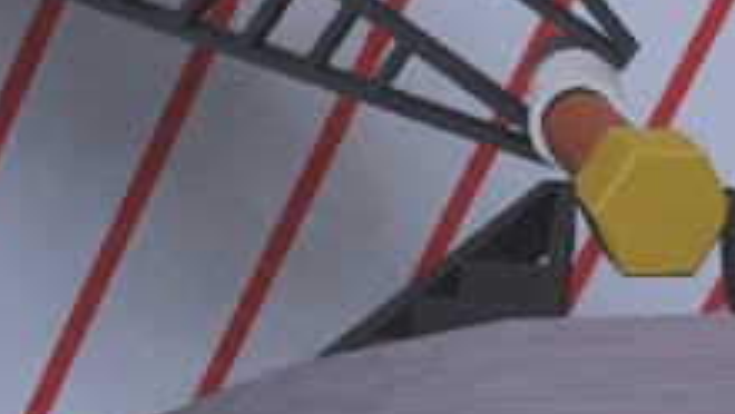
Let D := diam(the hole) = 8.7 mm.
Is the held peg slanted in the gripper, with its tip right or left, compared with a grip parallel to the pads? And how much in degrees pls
left, 16 degrees

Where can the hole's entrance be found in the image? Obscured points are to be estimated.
[578, 124]

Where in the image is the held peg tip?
[579, 130]

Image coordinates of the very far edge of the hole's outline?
[583, 161]

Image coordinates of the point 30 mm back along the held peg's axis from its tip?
[656, 206]

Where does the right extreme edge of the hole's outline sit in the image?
[616, 119]

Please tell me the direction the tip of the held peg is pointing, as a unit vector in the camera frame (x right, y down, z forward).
[-0.25, -0.11, 0.96]

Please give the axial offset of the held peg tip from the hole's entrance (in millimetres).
4.7 mm

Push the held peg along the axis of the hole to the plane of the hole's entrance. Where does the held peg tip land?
[578, 119]

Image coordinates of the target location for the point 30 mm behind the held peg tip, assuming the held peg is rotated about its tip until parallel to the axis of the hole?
[591, 216]

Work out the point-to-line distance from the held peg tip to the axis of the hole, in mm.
0.6 mm
